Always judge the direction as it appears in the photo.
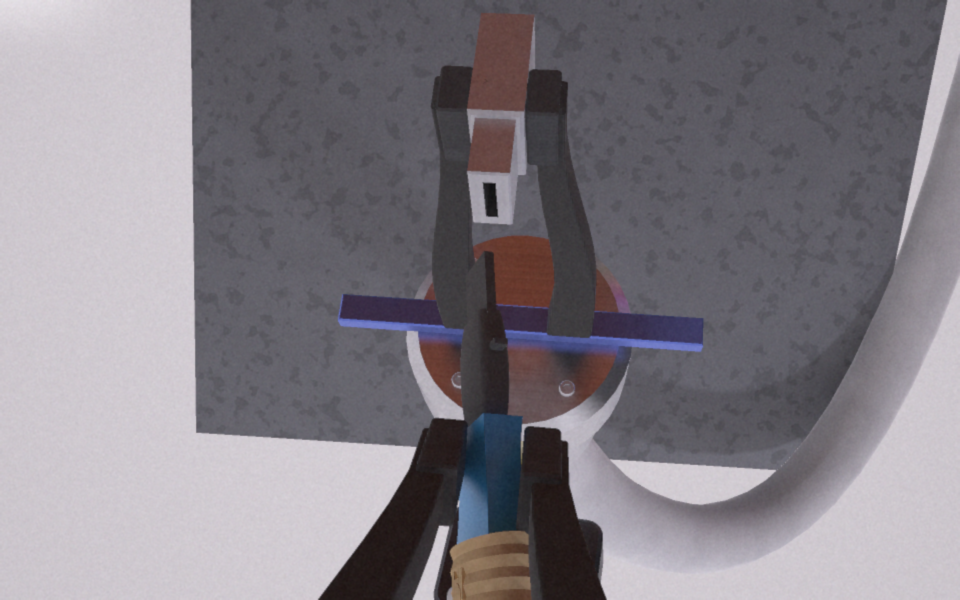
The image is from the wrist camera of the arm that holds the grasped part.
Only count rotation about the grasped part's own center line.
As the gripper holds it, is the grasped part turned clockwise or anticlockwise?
Clockwise
